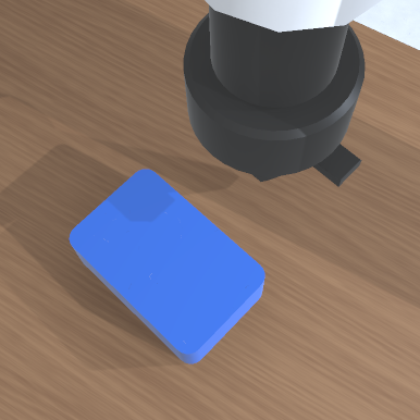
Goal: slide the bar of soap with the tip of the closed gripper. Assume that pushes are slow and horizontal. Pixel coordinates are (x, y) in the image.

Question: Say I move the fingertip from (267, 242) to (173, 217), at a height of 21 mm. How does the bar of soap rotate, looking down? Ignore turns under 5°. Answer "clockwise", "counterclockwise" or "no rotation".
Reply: counterclockwise
